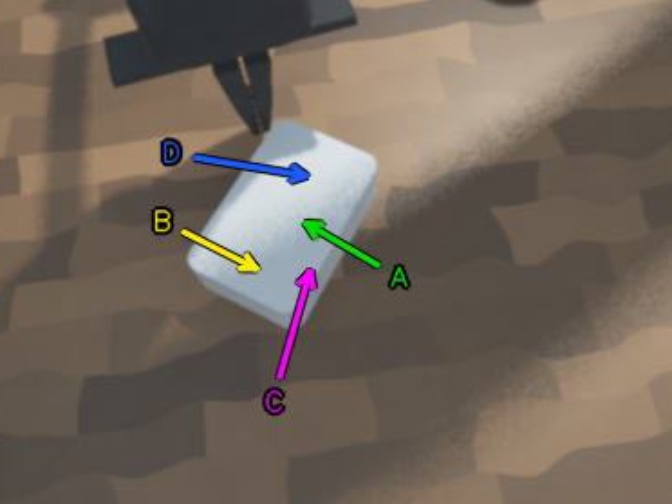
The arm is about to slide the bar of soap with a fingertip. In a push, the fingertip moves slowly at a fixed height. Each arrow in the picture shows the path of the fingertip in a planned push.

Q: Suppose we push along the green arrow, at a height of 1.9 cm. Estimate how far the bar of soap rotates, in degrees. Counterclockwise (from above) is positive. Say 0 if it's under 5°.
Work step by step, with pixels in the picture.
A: The push goes from [377, 265] to [306, 223].
In the picture, it goes mostly left.
The center of mass is at [288, 221]. Projected to the push's height, it's at [286, 214].
The push's line passes through the center of mass.
Pushing left, through the center of mass, slides it with almost no turn.
Answer: 0
